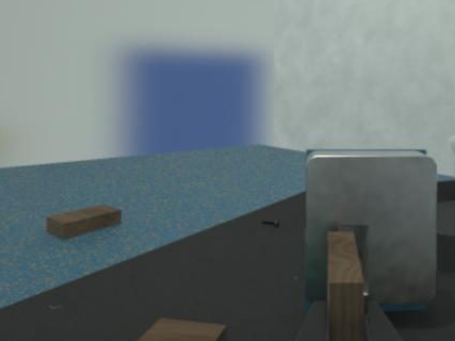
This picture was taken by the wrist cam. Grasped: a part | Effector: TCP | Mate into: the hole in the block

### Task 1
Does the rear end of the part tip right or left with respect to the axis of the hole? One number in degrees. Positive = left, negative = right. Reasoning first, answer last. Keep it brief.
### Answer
Leading end at (340, 265)
50 mm back along its center line: (346, 323)
If it were straight, that would be at (349, 320)
The difference has a component of 4.1 px left
At about 2.43 px/mm, that's 4.1 / 2.43 = 1.7 mm
Its rear end leans asin(1.7 / 50) = 2° that way, so its leading end points right
Final answer: 2
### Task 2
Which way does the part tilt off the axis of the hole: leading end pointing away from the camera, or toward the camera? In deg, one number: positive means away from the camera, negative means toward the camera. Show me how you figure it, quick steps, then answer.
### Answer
If it were straight, the part would be seen about 25° from end-on
It's seen about 26° from end-on
Its rear end leans 26 - 25 = 1° away from the camera, so its leading end points toward the camera
Final answer: -1
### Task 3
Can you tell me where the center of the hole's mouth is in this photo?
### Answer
(353, 260)
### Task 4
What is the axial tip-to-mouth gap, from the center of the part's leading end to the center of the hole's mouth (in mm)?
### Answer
5.4 mm
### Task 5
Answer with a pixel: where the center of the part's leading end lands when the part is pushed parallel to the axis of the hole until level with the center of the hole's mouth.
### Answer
(339, 261)
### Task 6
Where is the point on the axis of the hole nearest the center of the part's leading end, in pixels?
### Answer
(354, 264)
